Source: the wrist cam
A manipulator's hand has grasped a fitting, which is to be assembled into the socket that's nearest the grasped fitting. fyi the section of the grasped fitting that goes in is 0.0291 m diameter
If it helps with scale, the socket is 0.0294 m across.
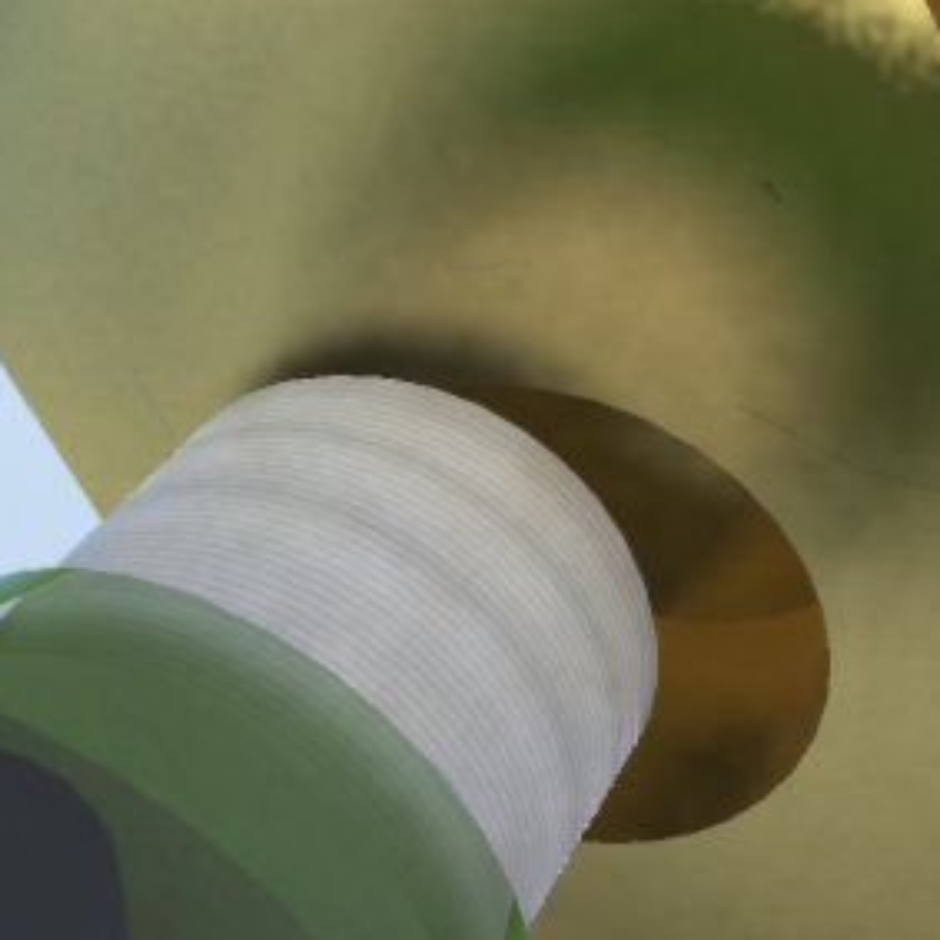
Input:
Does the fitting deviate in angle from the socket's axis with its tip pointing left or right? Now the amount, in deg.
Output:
0°
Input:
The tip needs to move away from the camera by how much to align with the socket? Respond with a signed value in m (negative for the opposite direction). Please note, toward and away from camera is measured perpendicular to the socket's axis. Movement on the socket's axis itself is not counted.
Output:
-0.0019
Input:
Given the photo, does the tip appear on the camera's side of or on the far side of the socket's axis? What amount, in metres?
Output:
0.0019 m to the far side
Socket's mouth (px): (529,631)
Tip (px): (394,602)
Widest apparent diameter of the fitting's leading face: 509 px
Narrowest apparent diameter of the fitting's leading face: 378 px
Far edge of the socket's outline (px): (411,776)
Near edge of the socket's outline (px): (684,441)
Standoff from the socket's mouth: 0.0019 m
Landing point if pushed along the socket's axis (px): (408,584)
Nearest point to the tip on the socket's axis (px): (515,651)
